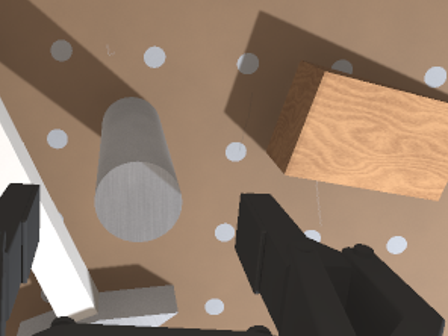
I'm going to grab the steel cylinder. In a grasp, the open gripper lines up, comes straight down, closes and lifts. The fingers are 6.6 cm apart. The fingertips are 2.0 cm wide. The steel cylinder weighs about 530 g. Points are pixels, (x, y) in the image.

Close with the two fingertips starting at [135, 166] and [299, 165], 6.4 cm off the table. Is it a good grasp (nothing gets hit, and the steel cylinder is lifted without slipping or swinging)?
No
